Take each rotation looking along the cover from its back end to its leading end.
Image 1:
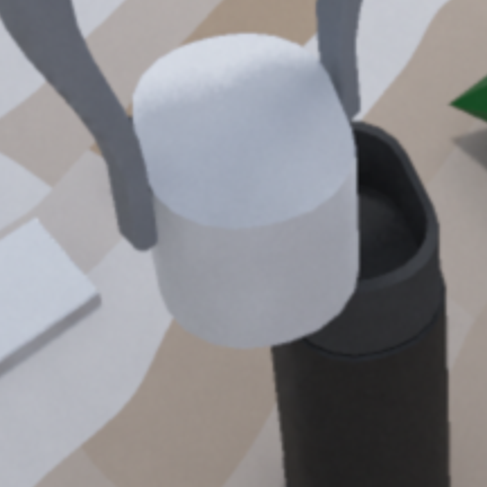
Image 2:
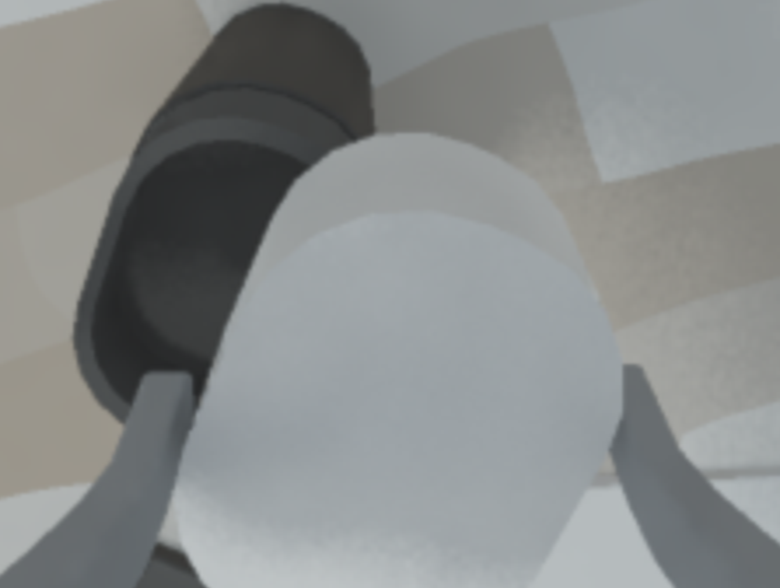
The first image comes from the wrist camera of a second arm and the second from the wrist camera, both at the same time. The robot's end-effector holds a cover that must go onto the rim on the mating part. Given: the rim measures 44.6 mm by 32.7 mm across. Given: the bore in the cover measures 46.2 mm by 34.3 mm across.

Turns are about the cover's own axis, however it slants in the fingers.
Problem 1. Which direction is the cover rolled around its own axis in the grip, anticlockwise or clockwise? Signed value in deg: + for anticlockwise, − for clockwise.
-24
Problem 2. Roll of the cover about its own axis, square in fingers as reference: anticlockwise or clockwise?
clockwise
